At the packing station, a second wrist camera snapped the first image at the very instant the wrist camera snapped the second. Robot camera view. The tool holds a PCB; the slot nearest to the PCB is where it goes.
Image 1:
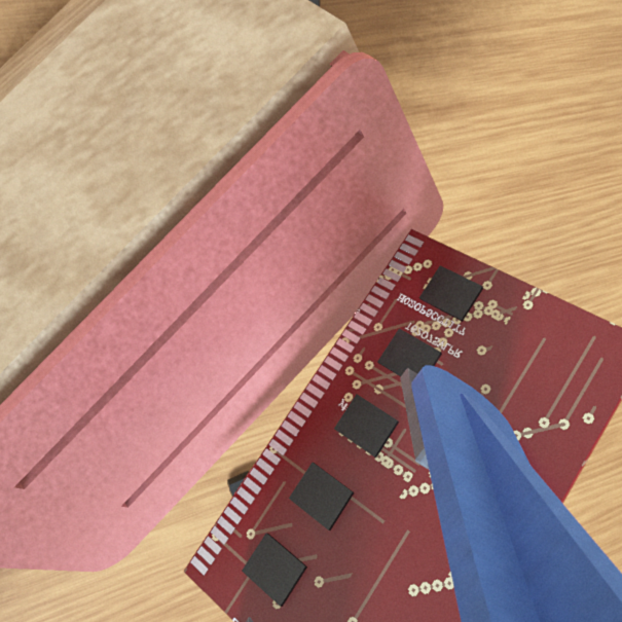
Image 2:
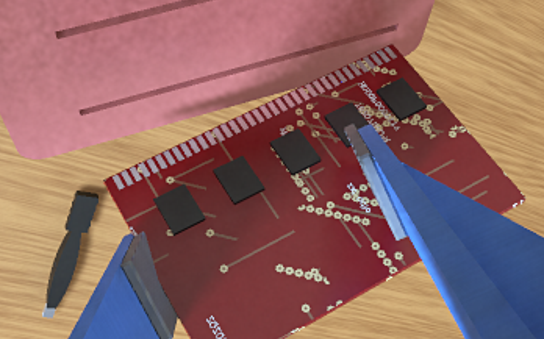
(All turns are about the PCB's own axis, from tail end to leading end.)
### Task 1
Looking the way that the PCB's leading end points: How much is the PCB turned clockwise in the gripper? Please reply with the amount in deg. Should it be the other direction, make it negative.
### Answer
+19
